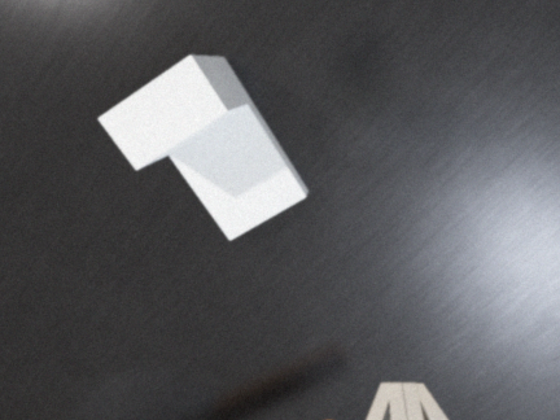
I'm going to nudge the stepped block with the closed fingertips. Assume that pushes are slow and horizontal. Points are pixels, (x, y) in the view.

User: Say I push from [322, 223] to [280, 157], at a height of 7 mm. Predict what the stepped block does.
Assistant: It slides, and turns counterclockwise by about 10° (seen from above).
